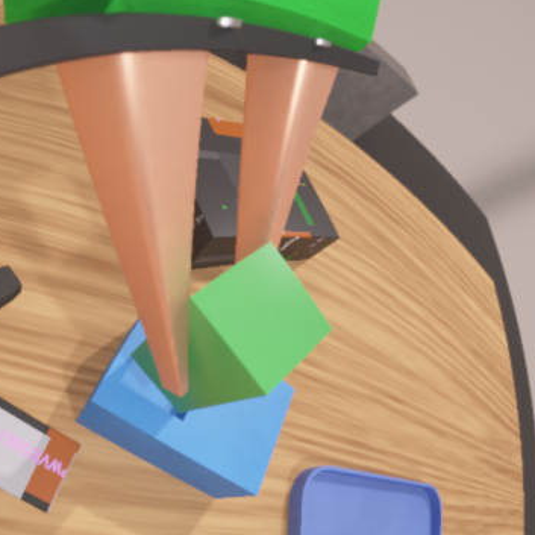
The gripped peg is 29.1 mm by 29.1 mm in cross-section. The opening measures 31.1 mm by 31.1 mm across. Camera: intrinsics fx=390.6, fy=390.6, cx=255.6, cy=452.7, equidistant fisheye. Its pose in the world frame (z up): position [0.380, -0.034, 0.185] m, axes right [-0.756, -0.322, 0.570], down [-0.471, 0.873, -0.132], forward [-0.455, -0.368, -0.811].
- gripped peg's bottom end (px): (181, 360)
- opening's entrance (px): (167, 372)
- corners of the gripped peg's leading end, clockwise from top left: (129, 355), (184, 310), (229, 366), (179, 413)
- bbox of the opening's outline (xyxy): [119, 325, 210, 421]
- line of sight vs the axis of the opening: 29 degrees
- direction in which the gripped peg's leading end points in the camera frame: [-0.50, -0.02, 0.86]
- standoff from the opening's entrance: 16 mm
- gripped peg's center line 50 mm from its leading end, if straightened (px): (255, 303)
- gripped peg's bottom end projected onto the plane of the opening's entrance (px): (166, 372)
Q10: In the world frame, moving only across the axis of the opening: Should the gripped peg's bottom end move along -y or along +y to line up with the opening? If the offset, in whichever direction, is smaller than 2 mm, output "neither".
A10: neither
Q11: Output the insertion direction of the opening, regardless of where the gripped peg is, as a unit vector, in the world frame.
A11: [0.00, 0.00, -1.00]
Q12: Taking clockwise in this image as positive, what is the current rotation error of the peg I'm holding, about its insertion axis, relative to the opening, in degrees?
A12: +18°
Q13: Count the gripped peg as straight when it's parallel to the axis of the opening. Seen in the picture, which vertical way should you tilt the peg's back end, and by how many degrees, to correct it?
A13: Up, 9°
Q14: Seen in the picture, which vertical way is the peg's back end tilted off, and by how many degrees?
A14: Down, 9°
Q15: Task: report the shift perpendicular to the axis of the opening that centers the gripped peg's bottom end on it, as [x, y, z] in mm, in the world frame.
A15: [-0.4, -0.6, 0.0]
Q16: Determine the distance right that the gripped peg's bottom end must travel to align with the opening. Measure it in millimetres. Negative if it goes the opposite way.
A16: 1
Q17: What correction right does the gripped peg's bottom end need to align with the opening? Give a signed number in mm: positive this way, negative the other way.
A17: 1
